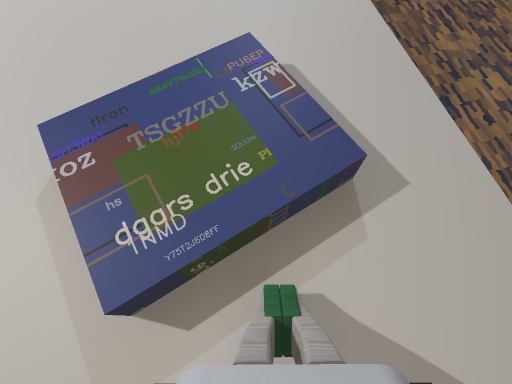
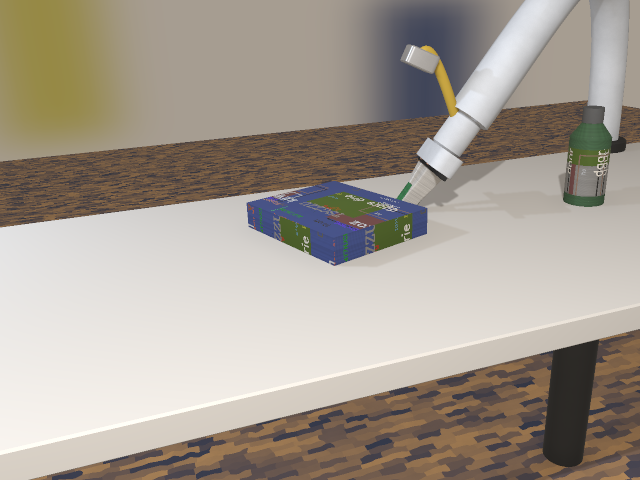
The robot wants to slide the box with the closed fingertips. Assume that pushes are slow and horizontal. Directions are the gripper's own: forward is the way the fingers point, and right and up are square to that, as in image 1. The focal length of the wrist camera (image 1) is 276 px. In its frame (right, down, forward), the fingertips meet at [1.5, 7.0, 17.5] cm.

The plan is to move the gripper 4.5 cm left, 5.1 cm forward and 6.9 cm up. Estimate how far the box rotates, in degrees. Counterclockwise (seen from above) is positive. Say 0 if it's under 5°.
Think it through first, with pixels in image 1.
The push goes from [279, 302] to [215, 183].
In image 1, it goes mostly up.
The center of mass is at [199, 152]. Projected to the push's height, it's at [201, 158].
The push's line passes through the center of mass.
Pushing up, through the center of mass, slides it with almost no turn.
Answer: 0
